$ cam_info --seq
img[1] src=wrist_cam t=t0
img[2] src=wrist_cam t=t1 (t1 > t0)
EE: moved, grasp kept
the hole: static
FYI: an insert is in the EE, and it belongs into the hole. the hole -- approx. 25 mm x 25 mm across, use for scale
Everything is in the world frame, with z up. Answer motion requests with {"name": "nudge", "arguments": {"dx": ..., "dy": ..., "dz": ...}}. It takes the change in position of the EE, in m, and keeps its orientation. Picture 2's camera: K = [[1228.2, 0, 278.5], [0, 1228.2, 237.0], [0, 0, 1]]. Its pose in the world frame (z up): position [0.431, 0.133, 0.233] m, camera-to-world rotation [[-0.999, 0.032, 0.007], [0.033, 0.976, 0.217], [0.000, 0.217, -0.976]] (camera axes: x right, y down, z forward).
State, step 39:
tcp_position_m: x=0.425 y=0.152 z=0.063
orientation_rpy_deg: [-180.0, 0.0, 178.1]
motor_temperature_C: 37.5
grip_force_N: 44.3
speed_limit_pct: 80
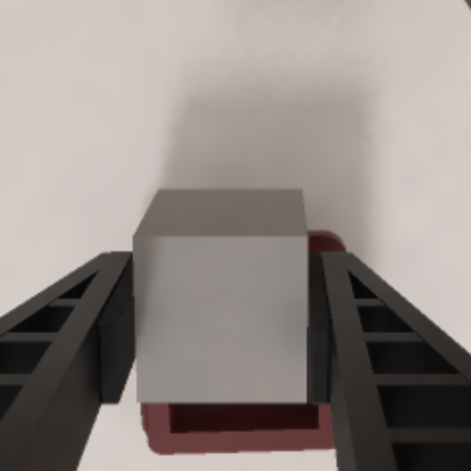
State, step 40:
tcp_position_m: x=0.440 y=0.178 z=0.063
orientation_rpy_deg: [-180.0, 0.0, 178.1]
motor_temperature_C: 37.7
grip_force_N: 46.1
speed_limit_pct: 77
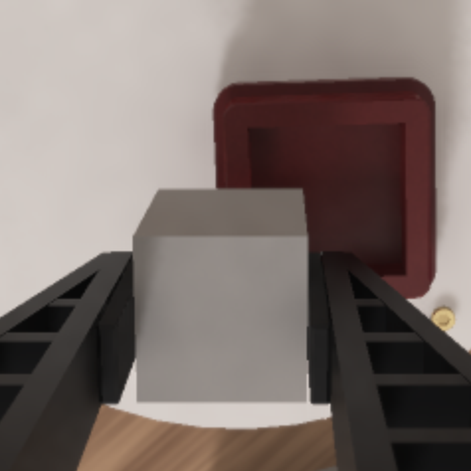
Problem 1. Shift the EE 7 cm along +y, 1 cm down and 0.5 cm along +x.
{"name": "nudge", "arguments": {"dx": 0.005, "dy": 0.070, "dz": -0.010}}
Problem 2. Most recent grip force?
46.1 N
